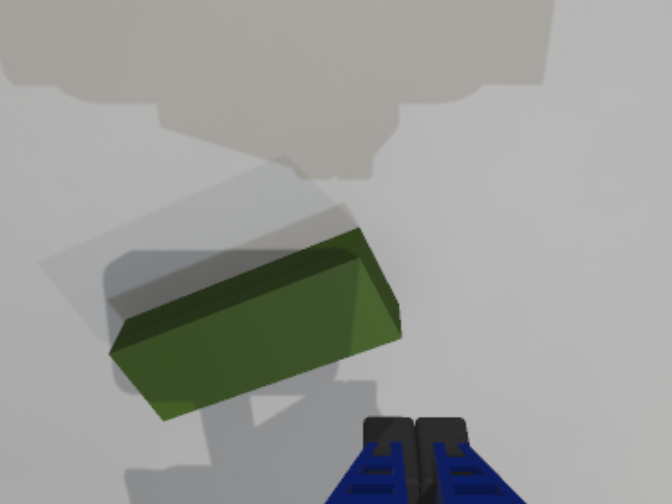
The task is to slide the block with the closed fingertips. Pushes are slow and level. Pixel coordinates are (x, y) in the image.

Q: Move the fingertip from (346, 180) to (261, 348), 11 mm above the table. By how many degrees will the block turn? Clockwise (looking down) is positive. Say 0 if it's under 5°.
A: 24
